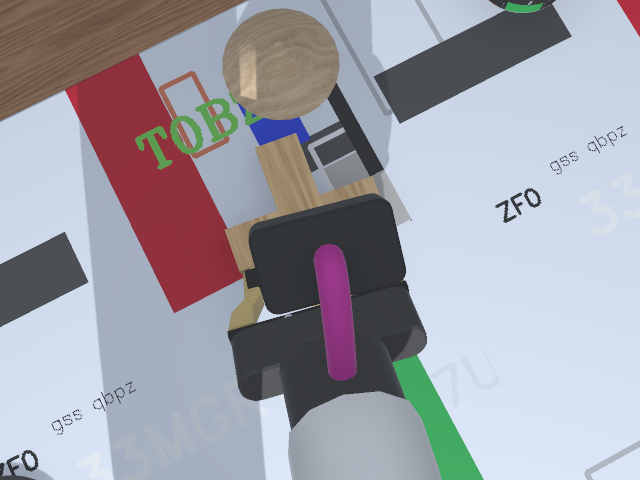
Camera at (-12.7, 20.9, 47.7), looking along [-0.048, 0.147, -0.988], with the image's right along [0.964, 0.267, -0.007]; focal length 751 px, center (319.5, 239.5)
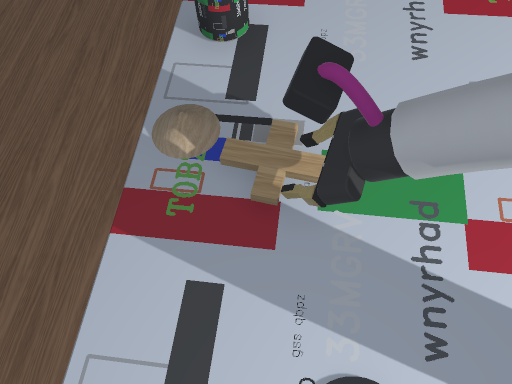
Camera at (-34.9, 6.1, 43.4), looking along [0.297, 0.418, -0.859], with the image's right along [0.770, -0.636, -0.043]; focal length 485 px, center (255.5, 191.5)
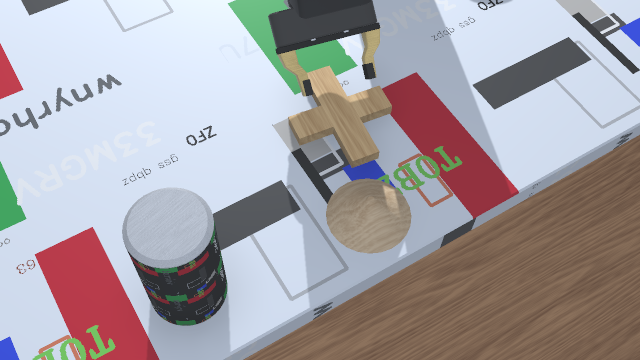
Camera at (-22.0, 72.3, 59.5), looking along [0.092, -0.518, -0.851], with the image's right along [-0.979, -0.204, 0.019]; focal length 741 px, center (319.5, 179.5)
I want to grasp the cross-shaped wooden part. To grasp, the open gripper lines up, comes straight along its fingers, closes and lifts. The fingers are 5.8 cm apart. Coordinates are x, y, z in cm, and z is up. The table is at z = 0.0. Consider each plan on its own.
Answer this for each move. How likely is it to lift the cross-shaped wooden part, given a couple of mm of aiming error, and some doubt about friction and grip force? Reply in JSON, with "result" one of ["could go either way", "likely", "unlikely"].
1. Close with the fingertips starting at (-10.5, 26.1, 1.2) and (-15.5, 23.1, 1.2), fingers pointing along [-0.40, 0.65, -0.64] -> {"result": "likely"}
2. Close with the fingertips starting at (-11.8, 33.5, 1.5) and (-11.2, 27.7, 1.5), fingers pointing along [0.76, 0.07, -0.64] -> {"result": "unlikely"}
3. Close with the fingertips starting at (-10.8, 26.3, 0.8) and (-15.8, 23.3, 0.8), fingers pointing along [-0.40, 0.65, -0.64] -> {"result": "likely"}
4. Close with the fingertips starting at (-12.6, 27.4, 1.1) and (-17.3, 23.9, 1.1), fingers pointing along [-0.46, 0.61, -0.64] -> {"result": "likely"}
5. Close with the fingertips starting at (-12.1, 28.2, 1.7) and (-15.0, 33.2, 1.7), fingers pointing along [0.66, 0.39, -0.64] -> {"result": "unlikely"}
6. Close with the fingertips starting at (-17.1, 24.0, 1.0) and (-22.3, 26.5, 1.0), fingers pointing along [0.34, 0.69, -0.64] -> {"result": "unlikely"}
